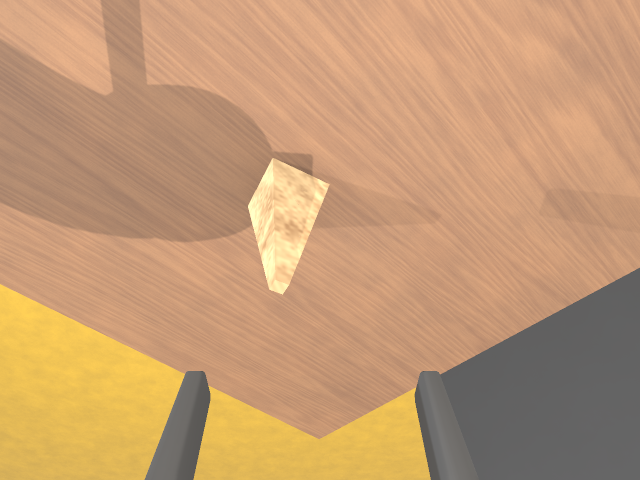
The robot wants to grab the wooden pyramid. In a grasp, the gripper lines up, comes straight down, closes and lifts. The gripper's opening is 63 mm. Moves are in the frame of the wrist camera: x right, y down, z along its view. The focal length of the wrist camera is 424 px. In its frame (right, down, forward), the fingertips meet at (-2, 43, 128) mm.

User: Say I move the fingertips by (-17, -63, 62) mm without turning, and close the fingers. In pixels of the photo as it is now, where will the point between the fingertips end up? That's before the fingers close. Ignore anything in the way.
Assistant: (278, 196)

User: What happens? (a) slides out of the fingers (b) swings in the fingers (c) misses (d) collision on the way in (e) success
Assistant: c

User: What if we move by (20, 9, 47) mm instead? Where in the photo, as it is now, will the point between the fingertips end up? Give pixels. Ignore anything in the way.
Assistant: (363, 366)

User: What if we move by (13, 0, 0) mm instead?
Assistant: (355, 383)
